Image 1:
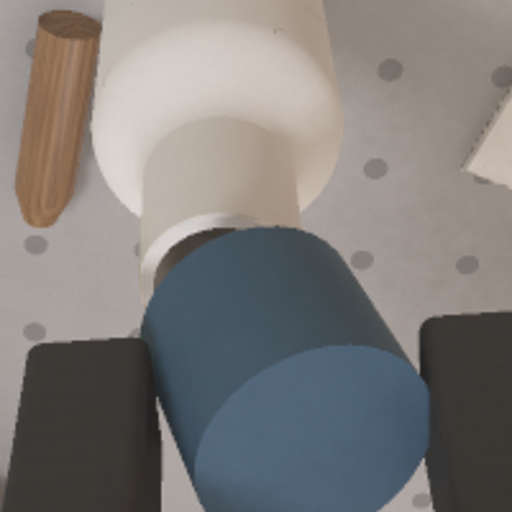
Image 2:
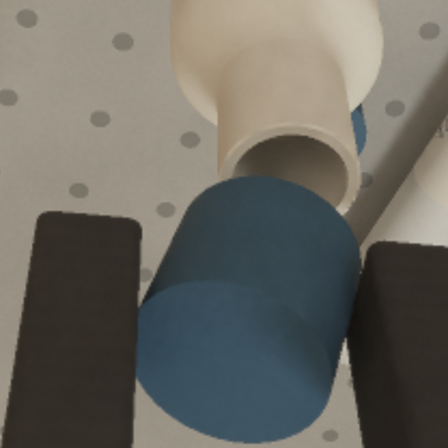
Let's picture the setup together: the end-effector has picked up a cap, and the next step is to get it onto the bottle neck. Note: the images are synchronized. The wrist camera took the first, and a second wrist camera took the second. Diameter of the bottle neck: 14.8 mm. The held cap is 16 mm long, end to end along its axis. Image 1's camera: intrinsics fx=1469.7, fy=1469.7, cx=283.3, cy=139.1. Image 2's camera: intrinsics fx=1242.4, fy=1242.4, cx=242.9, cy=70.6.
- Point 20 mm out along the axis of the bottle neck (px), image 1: (228, 442)
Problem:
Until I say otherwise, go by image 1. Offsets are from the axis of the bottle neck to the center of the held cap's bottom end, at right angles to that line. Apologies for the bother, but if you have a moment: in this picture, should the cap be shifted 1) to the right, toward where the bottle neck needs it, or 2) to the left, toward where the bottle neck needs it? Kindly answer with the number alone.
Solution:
2
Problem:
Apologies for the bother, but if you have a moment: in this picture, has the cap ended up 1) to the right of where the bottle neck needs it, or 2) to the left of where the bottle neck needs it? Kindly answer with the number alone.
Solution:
1
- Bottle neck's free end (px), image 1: (223, 285)
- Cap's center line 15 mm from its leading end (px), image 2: (231, 355)
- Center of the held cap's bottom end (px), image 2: (269, 252)
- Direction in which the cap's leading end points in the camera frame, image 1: [-0.32, -0.47, 0.82]
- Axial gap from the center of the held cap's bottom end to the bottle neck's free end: 8.4 mm
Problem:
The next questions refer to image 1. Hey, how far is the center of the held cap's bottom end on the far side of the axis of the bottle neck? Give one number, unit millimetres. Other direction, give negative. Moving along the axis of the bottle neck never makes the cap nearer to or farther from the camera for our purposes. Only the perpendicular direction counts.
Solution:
-2.5
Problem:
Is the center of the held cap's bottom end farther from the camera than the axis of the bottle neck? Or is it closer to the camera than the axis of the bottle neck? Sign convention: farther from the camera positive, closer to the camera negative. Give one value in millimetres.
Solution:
-2.5
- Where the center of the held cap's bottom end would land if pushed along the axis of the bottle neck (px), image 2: (265, 199)
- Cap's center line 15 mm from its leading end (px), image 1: (310, 438)
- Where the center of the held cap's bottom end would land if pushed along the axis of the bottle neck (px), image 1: (245, 260)
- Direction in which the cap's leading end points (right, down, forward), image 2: [0.24, -0.48, 0.84]
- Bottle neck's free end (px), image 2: (289, 182)
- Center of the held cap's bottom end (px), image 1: (248, 320)
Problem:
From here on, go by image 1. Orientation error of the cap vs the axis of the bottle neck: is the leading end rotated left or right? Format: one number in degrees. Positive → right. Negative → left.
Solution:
-16
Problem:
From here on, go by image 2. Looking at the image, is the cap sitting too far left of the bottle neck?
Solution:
Yes
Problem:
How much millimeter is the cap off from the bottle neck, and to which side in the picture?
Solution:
2.6 mm to the left
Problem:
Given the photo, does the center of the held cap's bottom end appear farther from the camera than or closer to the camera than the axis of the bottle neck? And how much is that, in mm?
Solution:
Farther, 1.9 mm
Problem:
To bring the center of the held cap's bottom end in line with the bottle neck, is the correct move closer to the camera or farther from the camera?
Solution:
Closer
